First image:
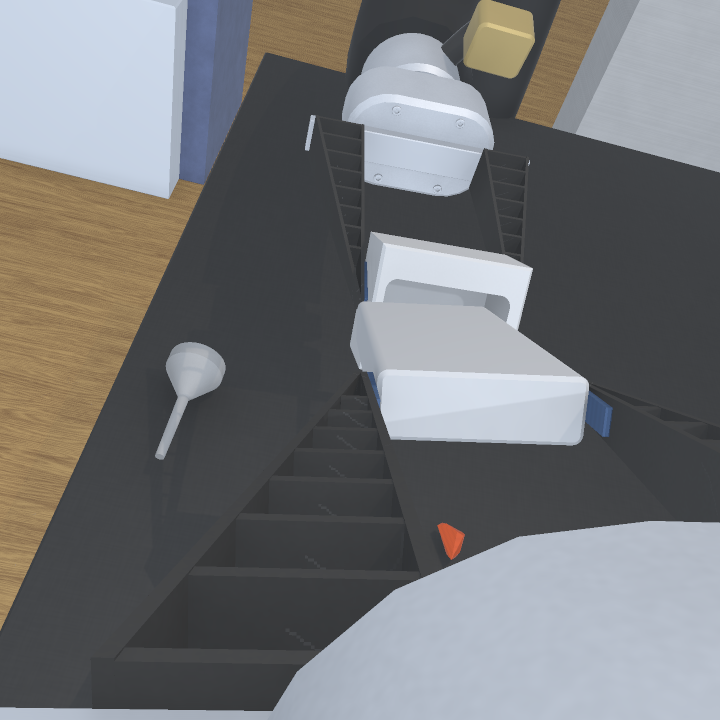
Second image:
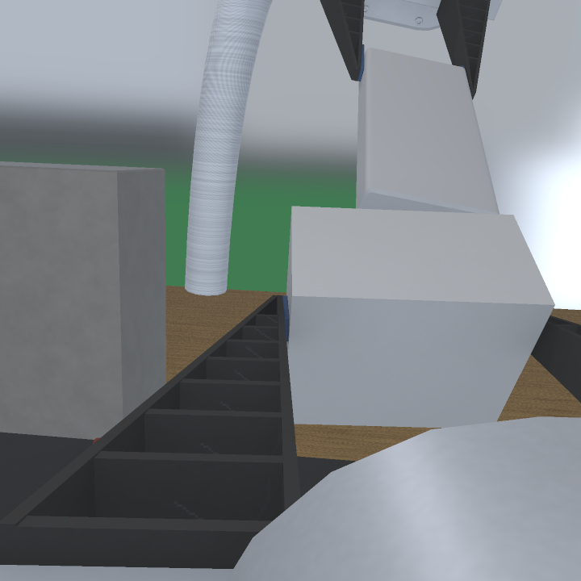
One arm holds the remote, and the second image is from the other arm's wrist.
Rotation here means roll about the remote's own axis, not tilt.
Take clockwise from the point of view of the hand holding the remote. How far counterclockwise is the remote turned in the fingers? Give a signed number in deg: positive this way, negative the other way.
0.0

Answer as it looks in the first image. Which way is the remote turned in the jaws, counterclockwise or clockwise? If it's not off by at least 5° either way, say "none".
none

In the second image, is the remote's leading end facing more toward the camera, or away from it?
toward
